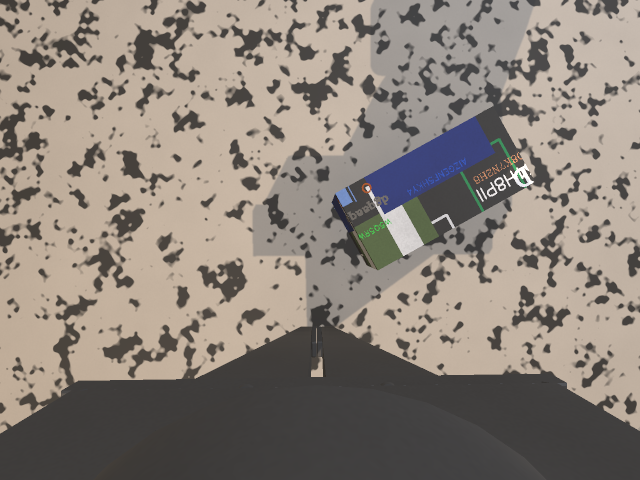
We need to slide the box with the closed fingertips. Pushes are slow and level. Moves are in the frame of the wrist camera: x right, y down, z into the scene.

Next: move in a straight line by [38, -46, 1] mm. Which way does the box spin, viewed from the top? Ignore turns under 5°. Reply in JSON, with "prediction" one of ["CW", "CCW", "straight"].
{"prediction": "straight"}

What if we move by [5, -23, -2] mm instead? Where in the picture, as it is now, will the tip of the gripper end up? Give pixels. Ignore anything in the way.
[326, 287]
